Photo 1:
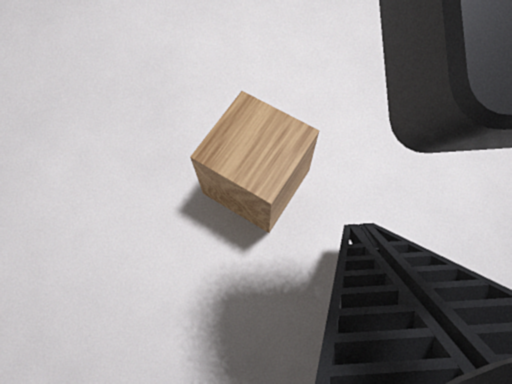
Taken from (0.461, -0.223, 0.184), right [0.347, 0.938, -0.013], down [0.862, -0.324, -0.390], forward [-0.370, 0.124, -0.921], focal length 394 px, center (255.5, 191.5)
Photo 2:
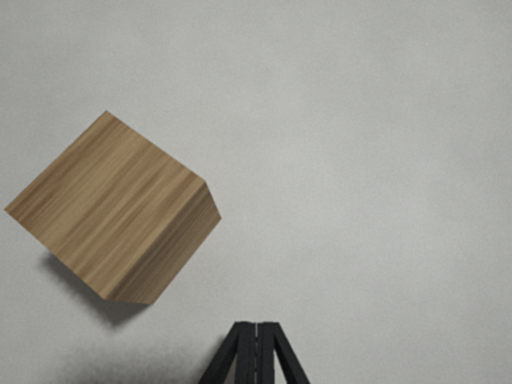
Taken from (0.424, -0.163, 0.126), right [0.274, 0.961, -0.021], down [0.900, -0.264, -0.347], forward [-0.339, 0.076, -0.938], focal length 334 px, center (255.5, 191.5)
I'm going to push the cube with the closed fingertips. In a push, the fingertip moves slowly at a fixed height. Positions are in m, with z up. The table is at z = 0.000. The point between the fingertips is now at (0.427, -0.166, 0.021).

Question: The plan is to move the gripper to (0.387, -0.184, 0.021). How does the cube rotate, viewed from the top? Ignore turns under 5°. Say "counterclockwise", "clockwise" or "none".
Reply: counterclockwise

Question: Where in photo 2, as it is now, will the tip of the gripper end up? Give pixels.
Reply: (171, 217)
